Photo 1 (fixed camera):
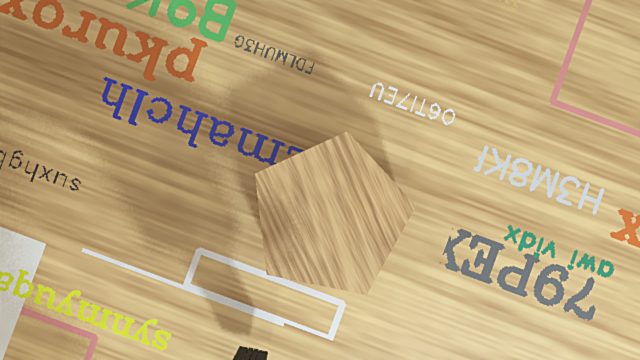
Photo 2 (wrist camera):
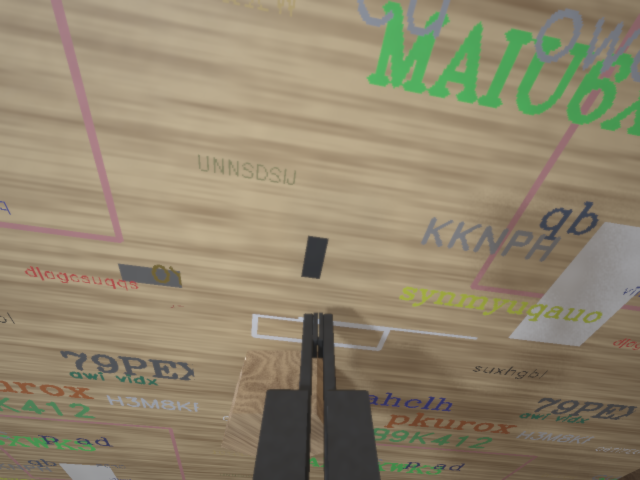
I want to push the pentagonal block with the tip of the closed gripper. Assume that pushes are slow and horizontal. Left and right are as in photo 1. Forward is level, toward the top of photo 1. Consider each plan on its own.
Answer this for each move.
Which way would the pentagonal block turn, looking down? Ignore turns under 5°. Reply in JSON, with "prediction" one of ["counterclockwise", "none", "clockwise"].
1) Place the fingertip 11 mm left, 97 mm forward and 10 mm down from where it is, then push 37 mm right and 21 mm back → {"prediction": "none"}
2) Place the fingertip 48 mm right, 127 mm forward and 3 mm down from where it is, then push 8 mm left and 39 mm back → {"prediction": "none"}
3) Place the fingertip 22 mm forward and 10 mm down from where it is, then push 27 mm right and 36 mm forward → {"prediction": "none"}
